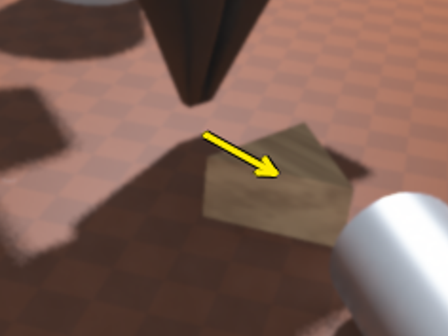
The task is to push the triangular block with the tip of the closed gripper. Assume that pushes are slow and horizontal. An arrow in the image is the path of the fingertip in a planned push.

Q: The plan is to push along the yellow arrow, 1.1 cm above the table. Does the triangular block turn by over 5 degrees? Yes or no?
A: No
